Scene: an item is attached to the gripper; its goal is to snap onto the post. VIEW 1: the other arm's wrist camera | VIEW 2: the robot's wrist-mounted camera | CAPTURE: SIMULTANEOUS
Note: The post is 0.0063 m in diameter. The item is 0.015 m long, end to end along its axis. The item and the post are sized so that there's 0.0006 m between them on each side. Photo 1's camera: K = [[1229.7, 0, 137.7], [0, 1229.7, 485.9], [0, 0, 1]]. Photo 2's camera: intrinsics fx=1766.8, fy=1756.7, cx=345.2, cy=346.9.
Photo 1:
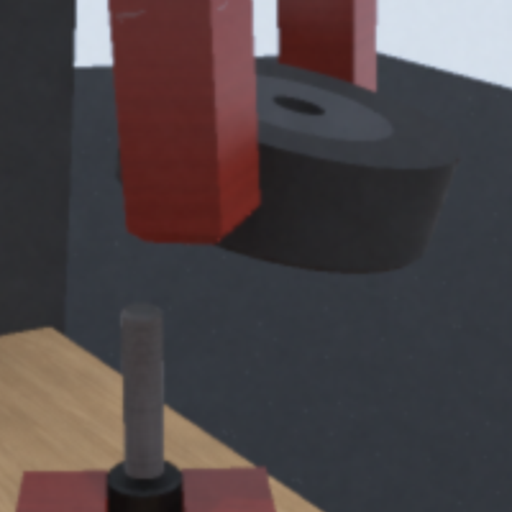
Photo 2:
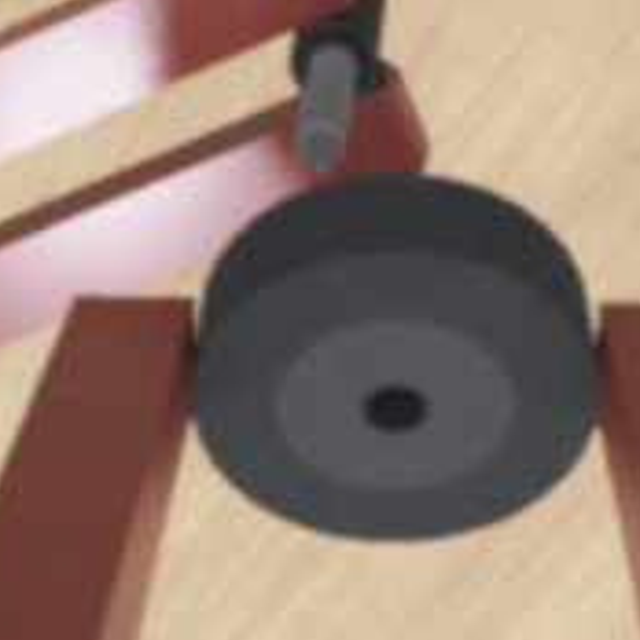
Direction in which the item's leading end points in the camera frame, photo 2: [0.01, -0.68, 0.74]
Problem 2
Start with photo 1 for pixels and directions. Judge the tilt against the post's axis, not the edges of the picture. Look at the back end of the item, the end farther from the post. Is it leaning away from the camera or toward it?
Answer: Toward it
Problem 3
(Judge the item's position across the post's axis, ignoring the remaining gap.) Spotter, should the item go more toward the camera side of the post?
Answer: Yes
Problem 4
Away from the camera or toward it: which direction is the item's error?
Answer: Away from the camera.
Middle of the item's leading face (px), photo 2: [393, 323]
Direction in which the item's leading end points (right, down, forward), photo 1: [-0.21, 0.83, 0.53]
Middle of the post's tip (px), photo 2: [319, 147]
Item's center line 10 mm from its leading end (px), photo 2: [394, 380]
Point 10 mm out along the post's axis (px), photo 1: [140, 244]
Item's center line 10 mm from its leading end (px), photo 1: [289, 138]
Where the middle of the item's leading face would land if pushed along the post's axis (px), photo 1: [267, 300]
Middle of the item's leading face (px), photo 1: [270, 206]
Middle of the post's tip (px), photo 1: [141, 309]
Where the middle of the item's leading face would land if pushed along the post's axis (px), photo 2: [397, 267]
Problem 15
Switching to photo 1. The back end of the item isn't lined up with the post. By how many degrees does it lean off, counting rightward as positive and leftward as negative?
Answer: +13°
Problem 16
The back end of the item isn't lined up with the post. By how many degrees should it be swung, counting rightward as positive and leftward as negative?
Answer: -13°
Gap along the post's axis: 15 mm
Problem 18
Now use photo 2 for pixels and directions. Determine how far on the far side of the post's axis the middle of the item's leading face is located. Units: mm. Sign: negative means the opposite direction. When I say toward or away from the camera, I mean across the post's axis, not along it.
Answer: 15
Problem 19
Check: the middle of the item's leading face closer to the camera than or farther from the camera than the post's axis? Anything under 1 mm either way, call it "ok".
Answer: Farther
